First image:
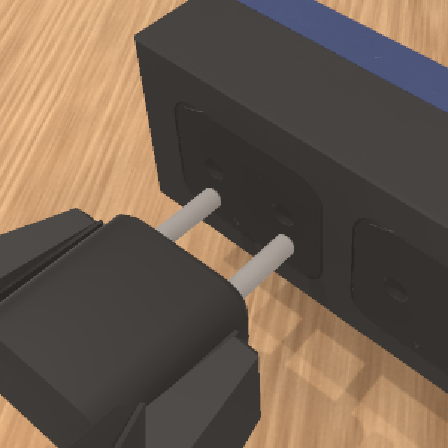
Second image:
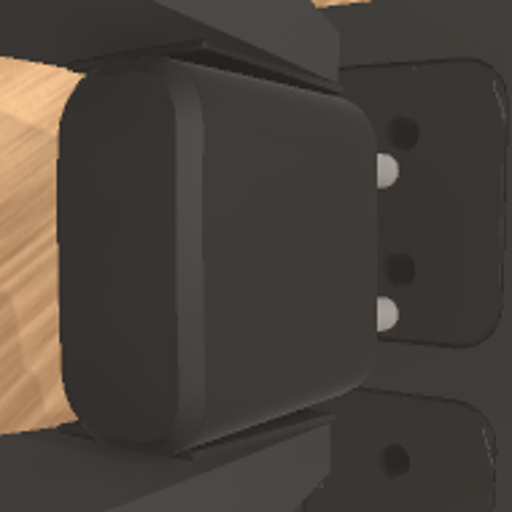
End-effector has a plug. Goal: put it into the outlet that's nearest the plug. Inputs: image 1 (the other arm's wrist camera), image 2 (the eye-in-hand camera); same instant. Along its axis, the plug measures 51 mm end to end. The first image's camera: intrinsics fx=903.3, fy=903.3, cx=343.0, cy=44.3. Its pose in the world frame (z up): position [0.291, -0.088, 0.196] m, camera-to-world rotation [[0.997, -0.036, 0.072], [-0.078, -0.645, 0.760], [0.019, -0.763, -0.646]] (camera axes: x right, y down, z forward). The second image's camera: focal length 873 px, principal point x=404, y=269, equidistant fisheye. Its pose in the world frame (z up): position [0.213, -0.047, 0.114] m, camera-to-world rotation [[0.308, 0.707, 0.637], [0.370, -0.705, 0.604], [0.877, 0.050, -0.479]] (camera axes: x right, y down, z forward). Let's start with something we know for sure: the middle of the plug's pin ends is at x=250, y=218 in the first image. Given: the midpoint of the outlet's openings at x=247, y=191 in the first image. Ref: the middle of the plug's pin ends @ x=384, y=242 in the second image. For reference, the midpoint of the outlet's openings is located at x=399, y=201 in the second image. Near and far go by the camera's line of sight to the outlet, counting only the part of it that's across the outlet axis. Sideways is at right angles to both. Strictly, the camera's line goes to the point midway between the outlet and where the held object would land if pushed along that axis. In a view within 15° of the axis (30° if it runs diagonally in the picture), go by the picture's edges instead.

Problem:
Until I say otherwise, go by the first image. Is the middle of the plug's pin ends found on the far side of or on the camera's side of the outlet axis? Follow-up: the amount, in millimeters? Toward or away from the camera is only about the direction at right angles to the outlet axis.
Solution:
3.4 mm to the camera's side
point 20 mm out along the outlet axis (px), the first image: x=174, y=254
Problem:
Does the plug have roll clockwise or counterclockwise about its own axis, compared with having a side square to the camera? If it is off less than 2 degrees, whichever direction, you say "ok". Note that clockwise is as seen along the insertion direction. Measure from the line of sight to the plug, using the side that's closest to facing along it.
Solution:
counterclockwise
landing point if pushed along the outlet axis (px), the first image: x=267, y=202
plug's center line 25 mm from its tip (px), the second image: x=281, y=248
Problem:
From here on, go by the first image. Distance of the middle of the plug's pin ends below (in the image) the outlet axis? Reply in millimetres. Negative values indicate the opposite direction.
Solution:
4.4
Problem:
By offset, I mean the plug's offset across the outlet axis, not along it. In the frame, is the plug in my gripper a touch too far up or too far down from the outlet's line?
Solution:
down
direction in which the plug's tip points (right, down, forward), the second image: [0.43, -0.05, 0.90]
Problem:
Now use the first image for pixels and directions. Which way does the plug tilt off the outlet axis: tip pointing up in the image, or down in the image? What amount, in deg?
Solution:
1 degree down
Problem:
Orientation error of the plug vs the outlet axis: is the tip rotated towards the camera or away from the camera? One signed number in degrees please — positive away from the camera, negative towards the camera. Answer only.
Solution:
3
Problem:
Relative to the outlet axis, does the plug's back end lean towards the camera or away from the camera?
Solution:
towards
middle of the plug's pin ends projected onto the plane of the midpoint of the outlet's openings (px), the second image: x=403, y=241
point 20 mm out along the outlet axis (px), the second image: x=318, y=196
